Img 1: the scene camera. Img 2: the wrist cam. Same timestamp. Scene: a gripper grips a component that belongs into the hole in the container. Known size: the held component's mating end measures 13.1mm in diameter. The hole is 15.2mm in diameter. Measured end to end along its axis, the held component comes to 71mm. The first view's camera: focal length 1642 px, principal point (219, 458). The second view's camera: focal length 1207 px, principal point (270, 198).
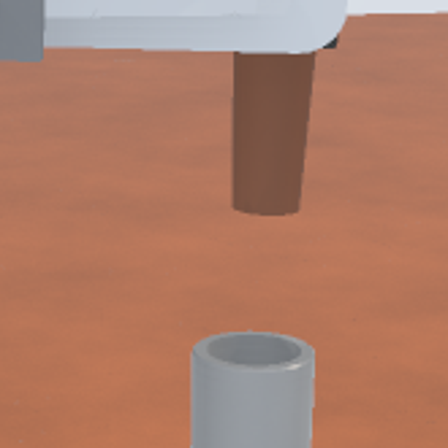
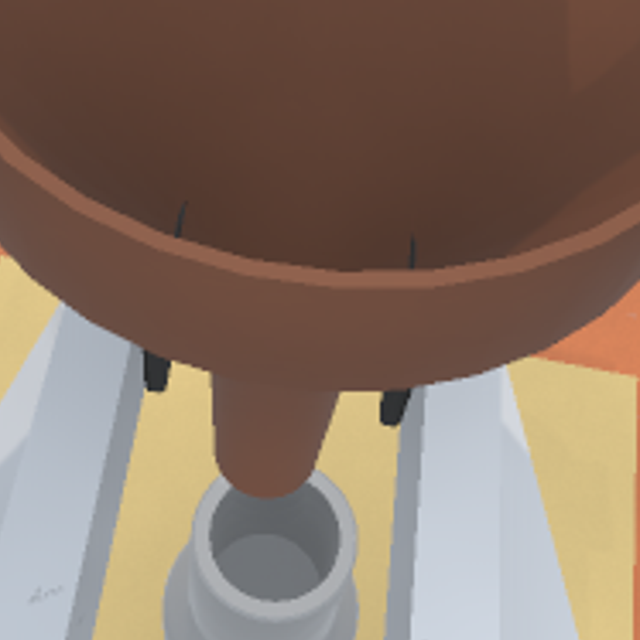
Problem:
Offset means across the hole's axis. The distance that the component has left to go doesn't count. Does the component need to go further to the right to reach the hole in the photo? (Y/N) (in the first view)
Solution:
N
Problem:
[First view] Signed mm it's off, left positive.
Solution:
-1.2 mm
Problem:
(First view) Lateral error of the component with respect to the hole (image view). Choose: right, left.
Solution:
Right
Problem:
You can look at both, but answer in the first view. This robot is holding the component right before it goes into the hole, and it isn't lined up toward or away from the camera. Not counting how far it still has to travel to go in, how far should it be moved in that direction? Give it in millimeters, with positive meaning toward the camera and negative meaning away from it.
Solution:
+2.7 mm
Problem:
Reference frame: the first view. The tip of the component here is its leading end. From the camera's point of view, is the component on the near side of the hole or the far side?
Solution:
The far side.
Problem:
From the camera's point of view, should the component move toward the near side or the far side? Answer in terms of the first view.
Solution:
Toward the near side.
